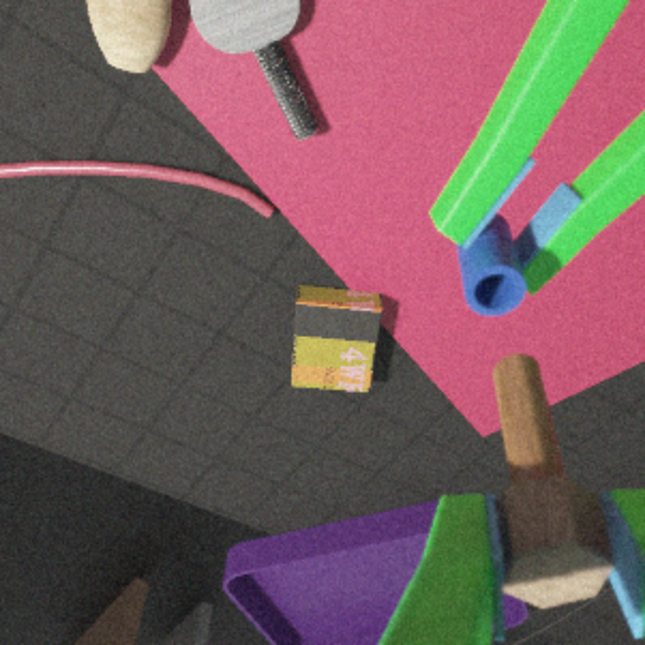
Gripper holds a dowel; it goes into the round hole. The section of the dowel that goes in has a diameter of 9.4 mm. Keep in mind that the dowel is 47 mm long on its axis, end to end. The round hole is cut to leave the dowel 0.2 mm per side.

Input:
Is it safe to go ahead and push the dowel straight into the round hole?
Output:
No. Shift the dowel 0.8 mm left and 1.1 mm farther from the camera. Then guide it straight in.

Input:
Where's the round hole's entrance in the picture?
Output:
(495, 291)

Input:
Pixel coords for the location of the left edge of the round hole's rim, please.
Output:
(474, 296)

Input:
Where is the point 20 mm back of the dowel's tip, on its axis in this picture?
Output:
(531, 446)

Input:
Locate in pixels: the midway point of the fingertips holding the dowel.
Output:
(547, 525)

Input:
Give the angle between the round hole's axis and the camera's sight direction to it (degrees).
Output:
37

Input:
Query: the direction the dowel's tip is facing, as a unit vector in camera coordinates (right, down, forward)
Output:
[-0.05, -0.70, 0.72]

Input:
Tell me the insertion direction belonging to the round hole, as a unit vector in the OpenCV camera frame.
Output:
[-0.07, -0.71, 0.71]

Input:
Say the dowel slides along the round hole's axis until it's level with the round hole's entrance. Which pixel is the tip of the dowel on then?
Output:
(497, 287)

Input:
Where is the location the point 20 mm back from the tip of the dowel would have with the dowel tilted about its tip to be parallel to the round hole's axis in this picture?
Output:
(533, 446)

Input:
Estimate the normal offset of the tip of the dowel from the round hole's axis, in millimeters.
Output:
1.3
